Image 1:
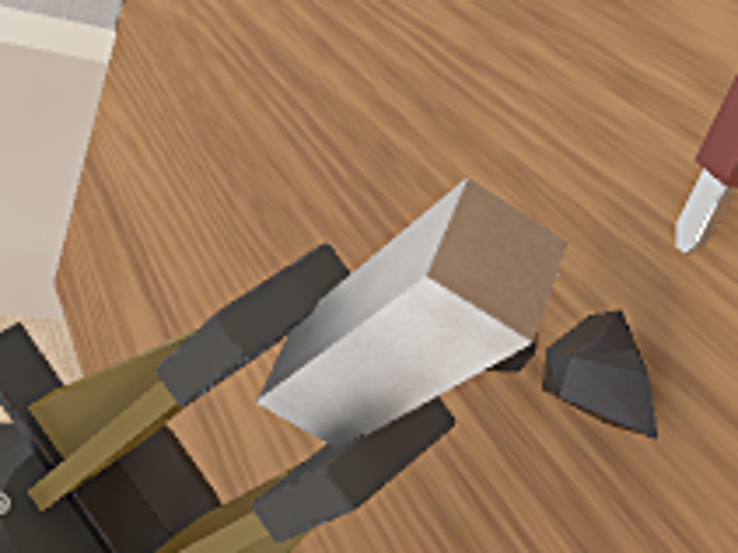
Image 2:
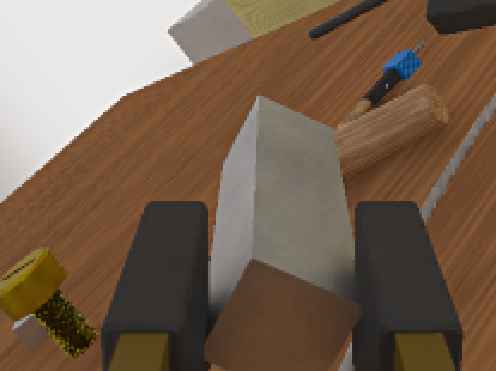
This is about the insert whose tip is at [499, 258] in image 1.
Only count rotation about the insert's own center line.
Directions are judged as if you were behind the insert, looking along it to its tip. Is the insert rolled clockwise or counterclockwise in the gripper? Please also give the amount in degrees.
clockwise, 26 degrees
